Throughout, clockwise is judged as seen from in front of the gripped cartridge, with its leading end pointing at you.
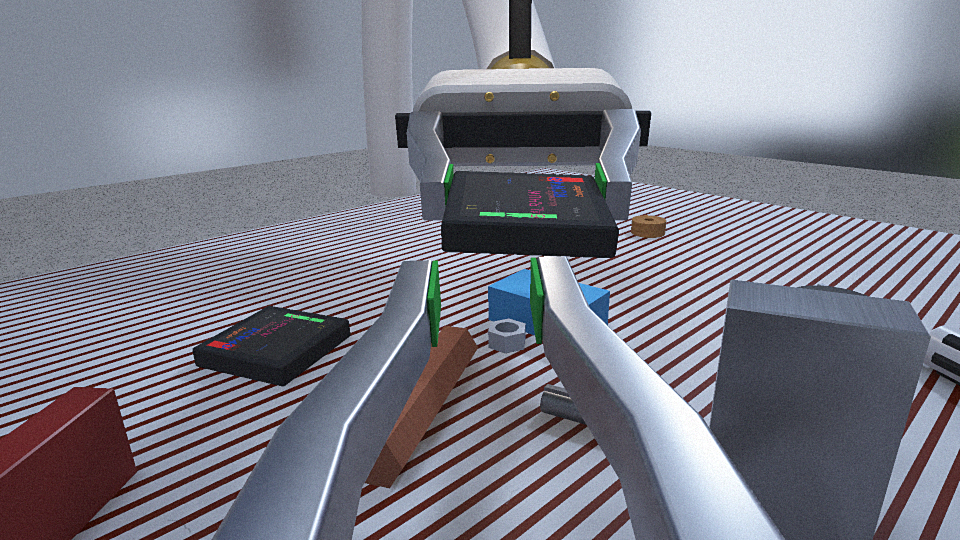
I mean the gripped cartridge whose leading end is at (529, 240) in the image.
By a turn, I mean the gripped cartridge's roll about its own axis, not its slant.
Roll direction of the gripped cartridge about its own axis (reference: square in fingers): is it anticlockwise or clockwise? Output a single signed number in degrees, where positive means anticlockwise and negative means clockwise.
-3
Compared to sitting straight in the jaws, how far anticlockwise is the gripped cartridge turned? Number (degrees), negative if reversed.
-3
